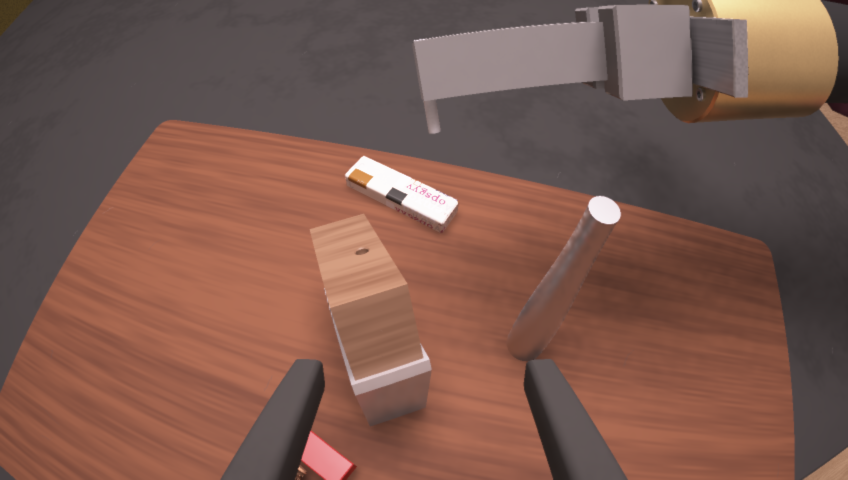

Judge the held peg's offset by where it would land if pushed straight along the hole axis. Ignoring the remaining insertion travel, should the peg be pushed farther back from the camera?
Yes.

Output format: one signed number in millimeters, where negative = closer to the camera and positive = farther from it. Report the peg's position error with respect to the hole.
-5.0

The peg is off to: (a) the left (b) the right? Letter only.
b

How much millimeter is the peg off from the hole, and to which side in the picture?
36.3 mm to the right
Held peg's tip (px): (434, 132)
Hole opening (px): (361, 250)
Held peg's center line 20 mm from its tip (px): (425, 78)
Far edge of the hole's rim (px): (361, 247)
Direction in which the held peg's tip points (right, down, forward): [0.16, 0.88, 0.44]
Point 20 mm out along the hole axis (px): (350, 205)
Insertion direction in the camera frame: [0.16, 0.88, 0.44]
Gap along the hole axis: 43.4 mm
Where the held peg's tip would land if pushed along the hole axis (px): (451, 238)
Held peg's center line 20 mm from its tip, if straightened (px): (425, 78)
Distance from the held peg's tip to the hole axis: 36.7 mm
